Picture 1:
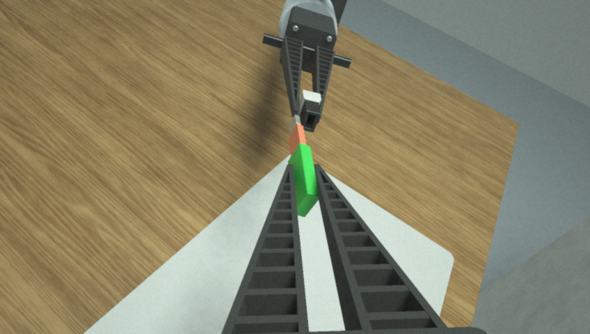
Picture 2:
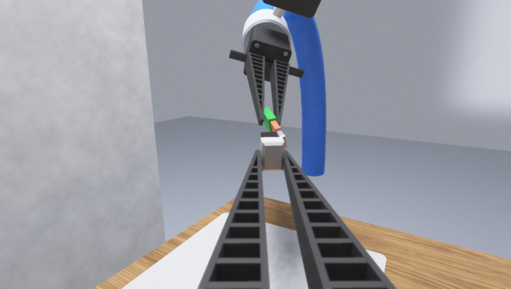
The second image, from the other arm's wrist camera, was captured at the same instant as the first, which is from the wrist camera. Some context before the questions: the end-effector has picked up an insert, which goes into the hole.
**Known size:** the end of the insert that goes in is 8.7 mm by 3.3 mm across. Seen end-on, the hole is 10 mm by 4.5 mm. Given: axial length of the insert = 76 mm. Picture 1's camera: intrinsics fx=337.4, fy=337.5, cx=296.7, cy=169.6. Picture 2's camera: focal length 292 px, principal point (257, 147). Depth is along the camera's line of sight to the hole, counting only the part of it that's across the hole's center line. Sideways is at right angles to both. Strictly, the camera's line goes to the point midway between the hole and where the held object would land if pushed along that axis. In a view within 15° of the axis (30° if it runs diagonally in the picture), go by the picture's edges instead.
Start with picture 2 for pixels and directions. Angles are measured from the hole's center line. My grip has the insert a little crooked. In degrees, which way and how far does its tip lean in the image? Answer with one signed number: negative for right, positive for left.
-3°
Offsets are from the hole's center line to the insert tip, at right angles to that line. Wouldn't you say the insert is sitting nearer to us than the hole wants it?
No
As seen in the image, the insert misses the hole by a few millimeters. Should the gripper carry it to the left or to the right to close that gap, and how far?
To the left, 9.8 mm
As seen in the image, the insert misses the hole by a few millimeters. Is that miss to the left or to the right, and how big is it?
To the right, 9.8 mm
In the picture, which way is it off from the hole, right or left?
right
